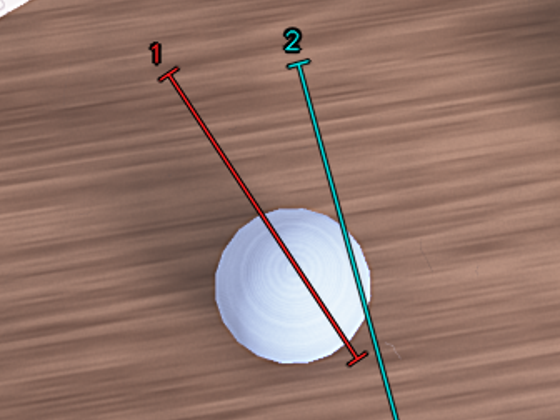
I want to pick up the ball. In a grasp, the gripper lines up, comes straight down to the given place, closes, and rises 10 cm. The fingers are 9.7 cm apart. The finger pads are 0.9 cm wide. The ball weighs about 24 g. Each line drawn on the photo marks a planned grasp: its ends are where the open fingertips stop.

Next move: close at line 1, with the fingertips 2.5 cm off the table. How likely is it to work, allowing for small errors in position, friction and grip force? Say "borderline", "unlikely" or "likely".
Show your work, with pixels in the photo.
Open fingertips: (168, 74) and (357, 359)
Way in: clear.
The fingers overlap it by 1.7 cm from their tips.
Width at the pads: 4.0 cm
Once gripped, the pads press on it about 10° from head-on.
Weight: about 24 g
Center of mass: (292, 286), 0.3 cm horizontally from the middle of where it's gripped
The pads can hold that.
Answer: likely
